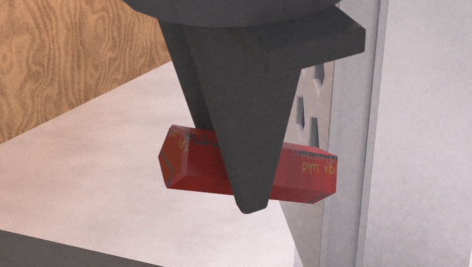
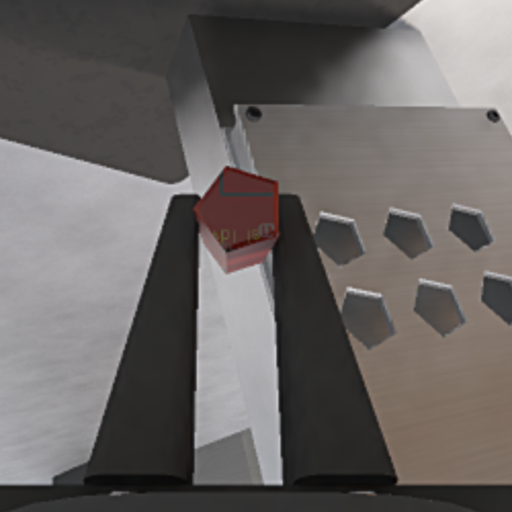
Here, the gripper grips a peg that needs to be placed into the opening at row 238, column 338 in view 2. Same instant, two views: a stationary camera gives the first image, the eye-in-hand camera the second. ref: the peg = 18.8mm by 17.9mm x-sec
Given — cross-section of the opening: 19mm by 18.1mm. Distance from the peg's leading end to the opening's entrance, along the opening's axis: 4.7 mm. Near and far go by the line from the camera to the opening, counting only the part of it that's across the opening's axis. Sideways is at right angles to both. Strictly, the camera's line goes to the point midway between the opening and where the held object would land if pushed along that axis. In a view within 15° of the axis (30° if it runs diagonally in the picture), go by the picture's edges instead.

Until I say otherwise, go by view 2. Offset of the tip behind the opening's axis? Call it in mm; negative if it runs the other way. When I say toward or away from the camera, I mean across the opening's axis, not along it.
-31.1

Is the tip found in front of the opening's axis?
Yes

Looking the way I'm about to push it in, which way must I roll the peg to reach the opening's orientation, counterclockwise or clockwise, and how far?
Counterclockwise, 11°.

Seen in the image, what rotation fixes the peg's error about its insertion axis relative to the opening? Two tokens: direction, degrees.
anticlockwise 11

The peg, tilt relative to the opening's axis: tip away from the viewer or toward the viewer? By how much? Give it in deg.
27° away

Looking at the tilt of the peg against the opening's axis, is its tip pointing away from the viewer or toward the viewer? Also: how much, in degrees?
27° away

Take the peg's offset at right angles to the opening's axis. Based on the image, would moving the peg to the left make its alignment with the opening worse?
Yes

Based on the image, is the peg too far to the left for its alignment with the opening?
Yes

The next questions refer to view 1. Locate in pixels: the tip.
(323,175)

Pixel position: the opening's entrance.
(313,139)

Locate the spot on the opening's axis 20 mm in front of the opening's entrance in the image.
(260,139)

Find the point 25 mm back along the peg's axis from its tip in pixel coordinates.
(260,167)

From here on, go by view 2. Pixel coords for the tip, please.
(236,243)

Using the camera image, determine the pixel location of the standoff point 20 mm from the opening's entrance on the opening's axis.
(368,207)

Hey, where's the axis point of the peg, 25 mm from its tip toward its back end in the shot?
(237,230)

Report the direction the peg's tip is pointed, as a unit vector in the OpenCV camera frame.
[0.00, 0.23, 0.97]

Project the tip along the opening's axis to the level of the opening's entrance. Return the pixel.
(231,250)

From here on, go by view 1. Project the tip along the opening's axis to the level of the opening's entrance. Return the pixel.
(337,175)

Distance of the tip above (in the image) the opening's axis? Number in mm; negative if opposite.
-12.8

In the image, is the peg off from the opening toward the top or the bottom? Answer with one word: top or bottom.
bottom

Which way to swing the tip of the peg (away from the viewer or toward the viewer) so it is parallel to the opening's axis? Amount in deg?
26° toward
